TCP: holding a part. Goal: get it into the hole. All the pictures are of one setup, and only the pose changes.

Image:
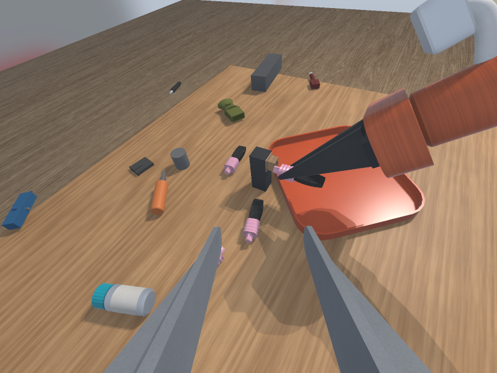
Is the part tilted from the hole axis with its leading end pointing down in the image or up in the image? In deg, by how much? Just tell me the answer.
2.5° down

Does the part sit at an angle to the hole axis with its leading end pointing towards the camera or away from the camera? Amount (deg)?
1.3° away
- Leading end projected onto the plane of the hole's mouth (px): (273, 169)
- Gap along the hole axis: 0.8 mm

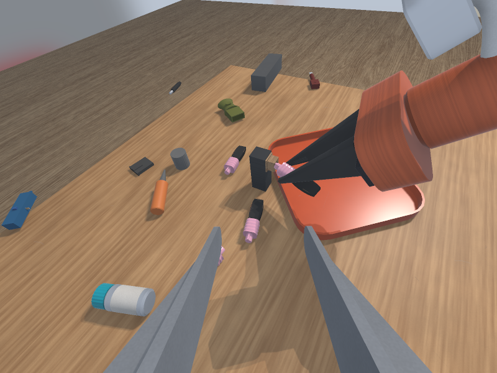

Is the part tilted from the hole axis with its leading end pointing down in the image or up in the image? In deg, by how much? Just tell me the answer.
14.0° up

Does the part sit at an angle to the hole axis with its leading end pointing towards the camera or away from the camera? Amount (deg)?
12.5° away
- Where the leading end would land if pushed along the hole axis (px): (275, 165)
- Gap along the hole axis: 1.3 mm
